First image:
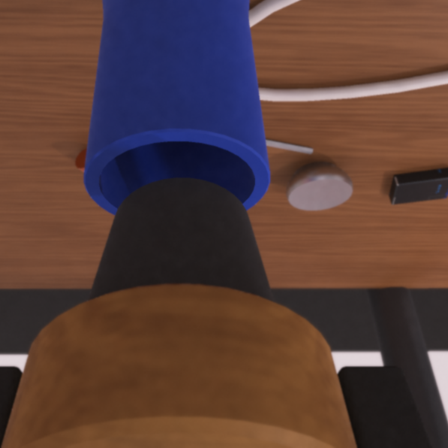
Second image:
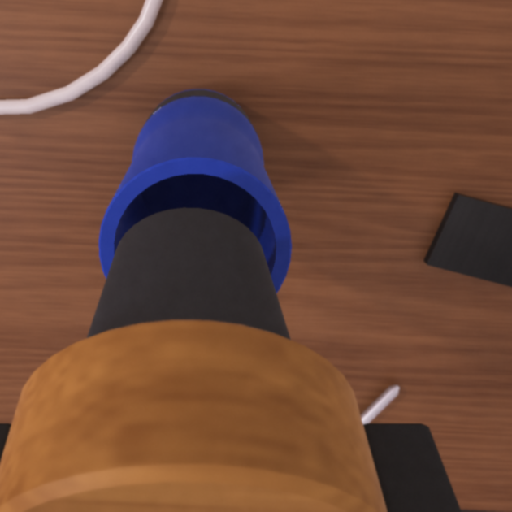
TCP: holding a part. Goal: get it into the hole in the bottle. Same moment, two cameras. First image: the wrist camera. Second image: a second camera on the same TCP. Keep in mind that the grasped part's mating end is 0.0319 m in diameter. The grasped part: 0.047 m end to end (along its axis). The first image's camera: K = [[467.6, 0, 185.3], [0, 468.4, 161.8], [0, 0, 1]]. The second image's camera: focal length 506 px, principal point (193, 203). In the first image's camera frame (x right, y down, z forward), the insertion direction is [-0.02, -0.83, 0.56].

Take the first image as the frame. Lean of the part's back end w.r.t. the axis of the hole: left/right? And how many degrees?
left, 1.0 degrees

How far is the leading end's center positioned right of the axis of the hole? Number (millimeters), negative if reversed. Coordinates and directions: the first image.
+0.8

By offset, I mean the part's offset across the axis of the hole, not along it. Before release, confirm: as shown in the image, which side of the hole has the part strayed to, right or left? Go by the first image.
Right

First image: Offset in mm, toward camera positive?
-1.2 mm

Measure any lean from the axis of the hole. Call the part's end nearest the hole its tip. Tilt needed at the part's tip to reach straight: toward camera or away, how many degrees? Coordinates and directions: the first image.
Toward, 18.6°
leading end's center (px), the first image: (181, 230)
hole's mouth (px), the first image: (177, 187)
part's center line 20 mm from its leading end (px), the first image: (181, 317)
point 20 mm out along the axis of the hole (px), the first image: (177, 280)
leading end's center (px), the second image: (189, 267)
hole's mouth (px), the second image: (194, 251)
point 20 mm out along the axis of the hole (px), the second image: (193, 302)
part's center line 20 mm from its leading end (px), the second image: (188, 360)
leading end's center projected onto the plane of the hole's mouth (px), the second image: (190, 246)
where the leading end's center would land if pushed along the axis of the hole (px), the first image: (181, 190)
